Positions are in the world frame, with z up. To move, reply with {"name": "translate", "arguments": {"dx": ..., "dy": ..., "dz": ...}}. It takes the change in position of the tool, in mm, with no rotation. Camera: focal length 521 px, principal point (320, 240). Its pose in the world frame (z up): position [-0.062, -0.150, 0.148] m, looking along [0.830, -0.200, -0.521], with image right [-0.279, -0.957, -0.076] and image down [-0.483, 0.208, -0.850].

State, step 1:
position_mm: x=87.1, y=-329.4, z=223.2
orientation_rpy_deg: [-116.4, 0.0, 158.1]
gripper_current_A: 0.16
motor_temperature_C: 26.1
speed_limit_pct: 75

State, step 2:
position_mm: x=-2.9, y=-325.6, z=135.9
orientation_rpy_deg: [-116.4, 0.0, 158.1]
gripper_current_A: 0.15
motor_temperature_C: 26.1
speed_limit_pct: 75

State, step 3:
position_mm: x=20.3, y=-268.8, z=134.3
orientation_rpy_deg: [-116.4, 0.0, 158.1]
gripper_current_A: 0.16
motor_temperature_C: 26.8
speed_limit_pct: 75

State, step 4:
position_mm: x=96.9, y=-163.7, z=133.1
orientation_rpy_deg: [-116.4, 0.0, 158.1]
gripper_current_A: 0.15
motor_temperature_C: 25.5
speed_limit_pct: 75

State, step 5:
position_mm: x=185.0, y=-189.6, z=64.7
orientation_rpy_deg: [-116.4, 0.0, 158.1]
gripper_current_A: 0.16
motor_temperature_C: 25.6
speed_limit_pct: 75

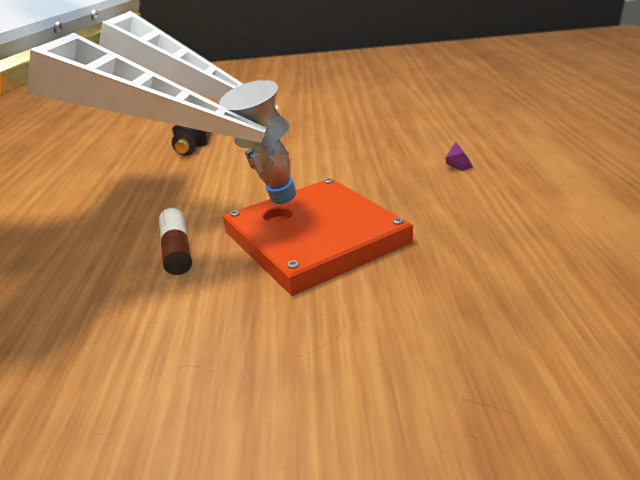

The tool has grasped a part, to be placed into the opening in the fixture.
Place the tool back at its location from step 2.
{"name": "translate", "arguments": {"dx": -187.9, "dy": -136.0, "dz": 71.2}}
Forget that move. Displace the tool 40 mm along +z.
{"name": "translate", "arguments": {"dx": 0.0, "dy": 0.0, "dz": 40.0}}
